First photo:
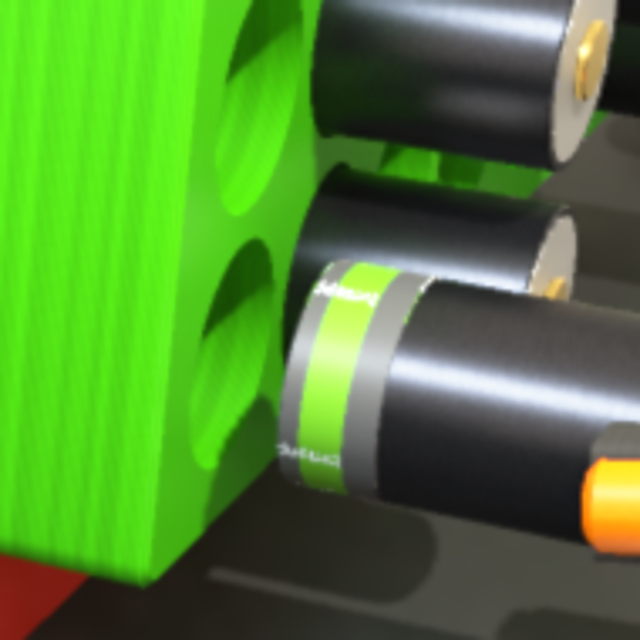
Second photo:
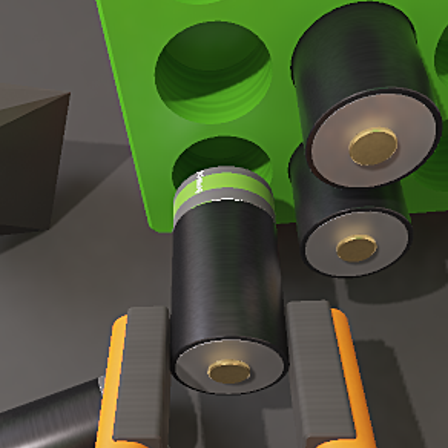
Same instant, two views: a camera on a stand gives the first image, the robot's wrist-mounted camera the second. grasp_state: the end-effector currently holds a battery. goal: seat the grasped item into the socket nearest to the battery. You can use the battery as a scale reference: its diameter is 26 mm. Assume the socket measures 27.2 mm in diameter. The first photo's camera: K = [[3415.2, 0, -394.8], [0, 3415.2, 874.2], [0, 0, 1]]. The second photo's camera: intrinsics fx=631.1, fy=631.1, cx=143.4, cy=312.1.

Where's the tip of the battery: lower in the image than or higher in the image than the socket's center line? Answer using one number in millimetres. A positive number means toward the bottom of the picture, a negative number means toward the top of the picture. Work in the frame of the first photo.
0.1
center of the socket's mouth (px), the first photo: [232, 354]
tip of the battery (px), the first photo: [315, 371]
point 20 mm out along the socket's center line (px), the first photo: [399, 387]
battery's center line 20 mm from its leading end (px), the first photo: [485, 405]
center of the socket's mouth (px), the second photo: [221, 175]
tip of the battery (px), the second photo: [223, 202]
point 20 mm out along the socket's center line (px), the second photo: [223, 231]
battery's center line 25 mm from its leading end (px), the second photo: [225, 278]
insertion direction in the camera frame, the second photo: [0.05, -0.82, 0.57]
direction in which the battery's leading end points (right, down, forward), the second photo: [0.05, -0.82, 0.57]
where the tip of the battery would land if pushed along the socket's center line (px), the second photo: [222, 176]
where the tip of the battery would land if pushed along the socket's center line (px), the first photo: [232, 355]
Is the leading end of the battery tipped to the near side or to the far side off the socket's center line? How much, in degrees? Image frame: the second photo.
0.0°
